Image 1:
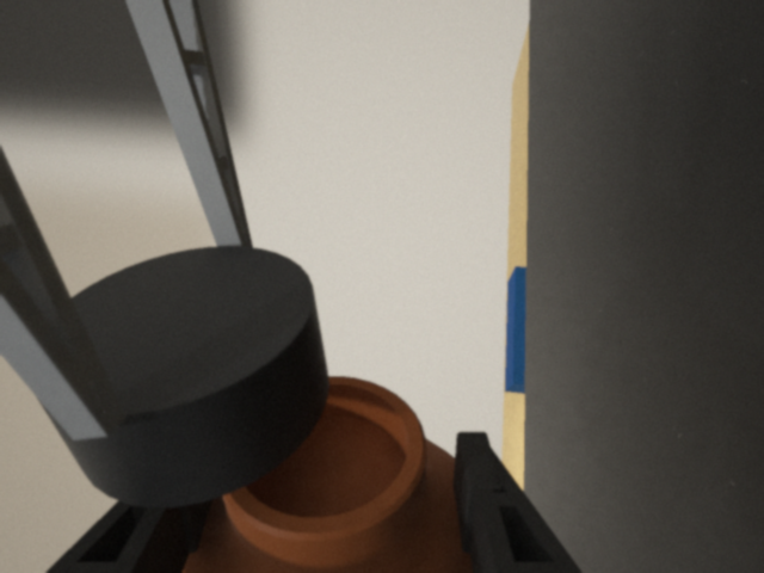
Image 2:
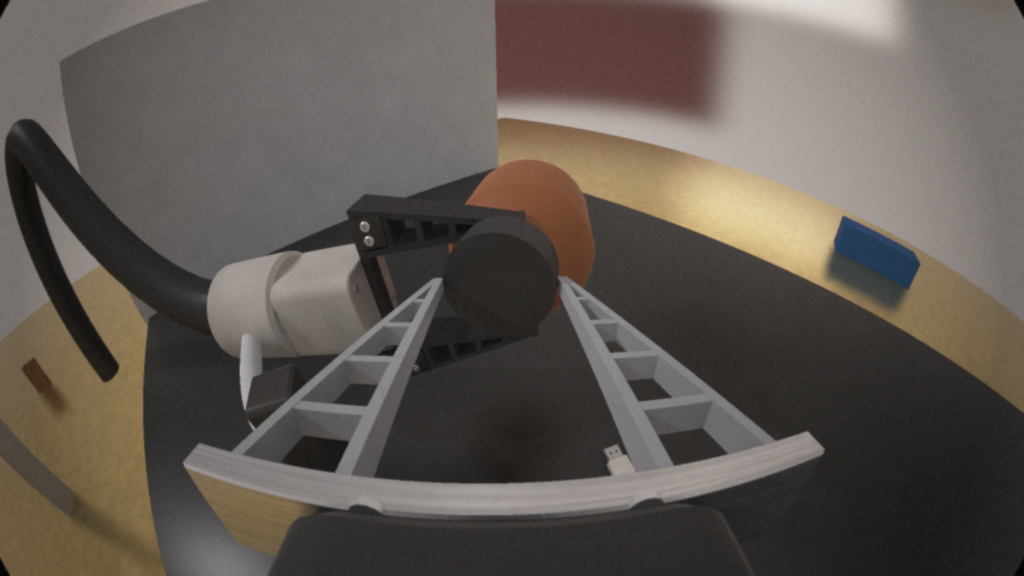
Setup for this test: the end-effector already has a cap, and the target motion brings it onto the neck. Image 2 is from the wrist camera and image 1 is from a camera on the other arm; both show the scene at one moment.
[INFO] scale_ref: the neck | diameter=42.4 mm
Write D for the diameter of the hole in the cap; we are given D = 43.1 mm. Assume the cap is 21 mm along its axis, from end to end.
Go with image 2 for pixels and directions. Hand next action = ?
Swing the cap's tail end 3.3° to the right and 2.4° further from the camera, pivoting on its leading end. Move the cap 5.5 mm to the right and 21.4 mm further from the camera. Then slide it straight on.
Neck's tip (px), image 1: [323, 441]
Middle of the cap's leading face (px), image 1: [209, 398]
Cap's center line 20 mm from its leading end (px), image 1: [180, 317]
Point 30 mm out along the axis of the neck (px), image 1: [310, 321]
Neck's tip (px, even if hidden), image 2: [511, 293]
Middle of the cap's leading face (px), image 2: [506, 265]
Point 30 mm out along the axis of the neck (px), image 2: [503, 329]
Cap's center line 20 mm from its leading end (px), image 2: [498, 286]
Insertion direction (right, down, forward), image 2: [0.12, -0.53, 0.84]
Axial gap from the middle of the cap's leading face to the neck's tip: 10.3 mm
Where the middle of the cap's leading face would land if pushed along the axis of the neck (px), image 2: [509, 255]
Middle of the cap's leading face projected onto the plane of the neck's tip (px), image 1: [219, 435]

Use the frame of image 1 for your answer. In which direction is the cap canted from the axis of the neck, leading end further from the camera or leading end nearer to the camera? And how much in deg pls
Further, 1.2°

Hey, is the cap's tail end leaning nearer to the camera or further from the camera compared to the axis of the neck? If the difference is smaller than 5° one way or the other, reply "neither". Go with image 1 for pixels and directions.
neither
